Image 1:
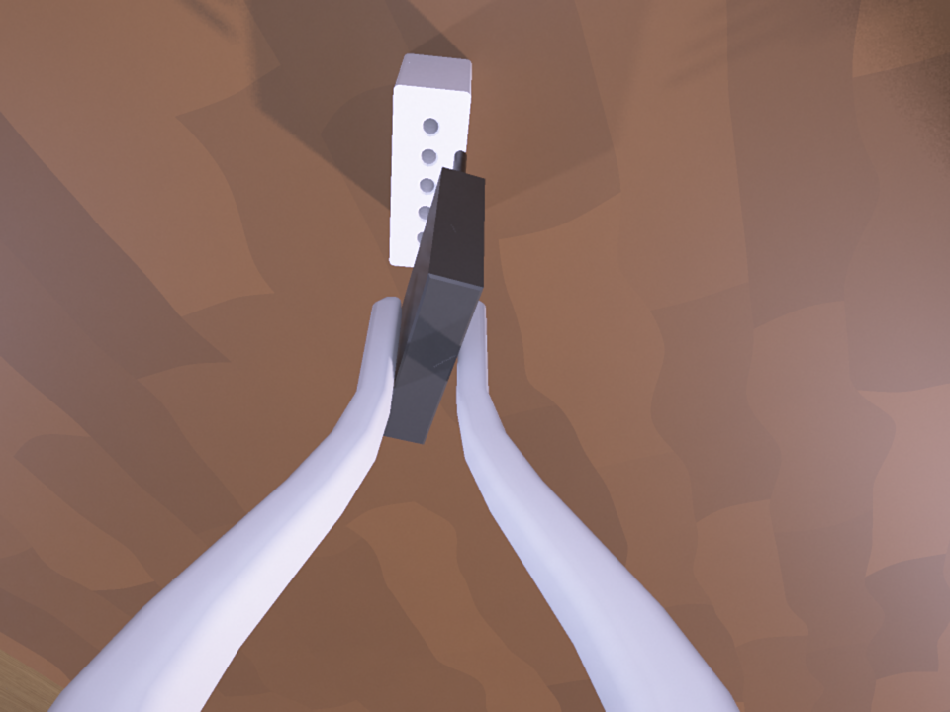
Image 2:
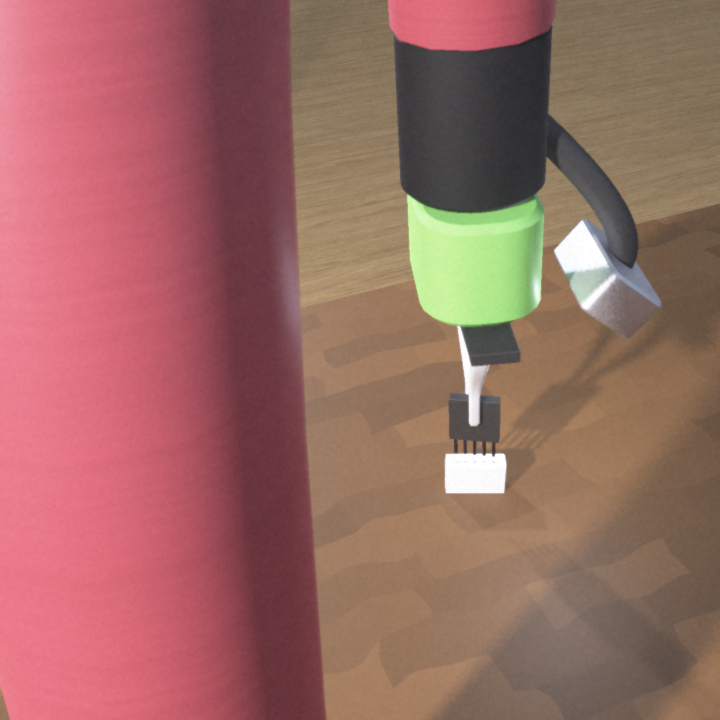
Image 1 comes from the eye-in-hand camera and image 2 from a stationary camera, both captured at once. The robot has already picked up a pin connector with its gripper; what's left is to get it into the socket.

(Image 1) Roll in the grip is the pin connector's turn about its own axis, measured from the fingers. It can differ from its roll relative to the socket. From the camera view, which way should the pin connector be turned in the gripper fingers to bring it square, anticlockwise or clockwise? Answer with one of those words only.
anticlockwise
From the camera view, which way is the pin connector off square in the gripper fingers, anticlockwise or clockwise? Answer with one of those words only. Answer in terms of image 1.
clockwise
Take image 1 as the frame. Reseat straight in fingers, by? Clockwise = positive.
-17°
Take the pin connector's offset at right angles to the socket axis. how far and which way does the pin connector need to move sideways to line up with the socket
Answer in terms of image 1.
3.2 mm left
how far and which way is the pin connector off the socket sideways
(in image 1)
3.2 mm right
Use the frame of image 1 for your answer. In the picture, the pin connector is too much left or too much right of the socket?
Too much right
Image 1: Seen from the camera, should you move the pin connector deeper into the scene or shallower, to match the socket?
Shallower
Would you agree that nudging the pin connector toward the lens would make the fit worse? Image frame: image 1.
No
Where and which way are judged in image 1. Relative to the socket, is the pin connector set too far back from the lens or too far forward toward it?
Too far back from the lens, 0.9 mm.
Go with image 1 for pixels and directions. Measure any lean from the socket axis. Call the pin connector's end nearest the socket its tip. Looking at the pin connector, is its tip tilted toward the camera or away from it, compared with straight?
toward
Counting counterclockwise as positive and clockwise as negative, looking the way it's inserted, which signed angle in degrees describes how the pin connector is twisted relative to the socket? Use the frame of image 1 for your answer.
-11°
